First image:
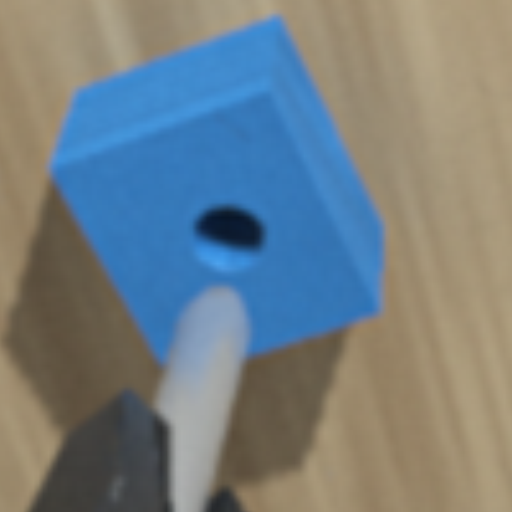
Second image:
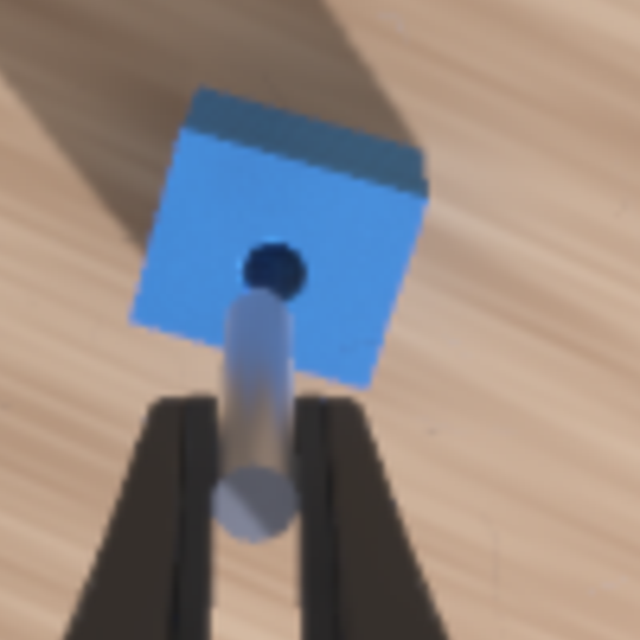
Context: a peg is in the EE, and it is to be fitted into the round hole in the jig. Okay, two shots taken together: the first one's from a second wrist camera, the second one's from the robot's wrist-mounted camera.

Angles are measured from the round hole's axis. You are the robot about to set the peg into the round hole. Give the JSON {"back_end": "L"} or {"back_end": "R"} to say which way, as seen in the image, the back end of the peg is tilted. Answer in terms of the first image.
{"back_end": "L"}
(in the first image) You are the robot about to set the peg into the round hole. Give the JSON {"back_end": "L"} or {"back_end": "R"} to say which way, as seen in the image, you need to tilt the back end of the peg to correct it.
{"back_end": "R"}
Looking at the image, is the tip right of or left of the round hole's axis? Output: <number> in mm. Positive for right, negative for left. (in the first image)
0
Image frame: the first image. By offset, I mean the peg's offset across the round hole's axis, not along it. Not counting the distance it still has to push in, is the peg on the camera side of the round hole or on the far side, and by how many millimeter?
On the far side, 1 mm.
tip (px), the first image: (221, 304)
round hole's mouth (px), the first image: (228, 237)
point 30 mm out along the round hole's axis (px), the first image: (193, 448)
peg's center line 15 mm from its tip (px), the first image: (192, 405)
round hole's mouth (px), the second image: (273, 273)
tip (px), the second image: (258, 306)
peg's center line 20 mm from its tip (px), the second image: (256, 404)
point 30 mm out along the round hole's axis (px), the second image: (250, 421)
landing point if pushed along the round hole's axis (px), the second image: (265, 267)
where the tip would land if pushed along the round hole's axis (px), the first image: (230, 247)
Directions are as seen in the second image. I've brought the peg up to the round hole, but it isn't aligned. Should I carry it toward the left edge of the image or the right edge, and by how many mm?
The right edge, 1 mm
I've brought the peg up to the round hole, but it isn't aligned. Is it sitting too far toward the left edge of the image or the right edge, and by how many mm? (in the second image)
The left edge, 1 mm
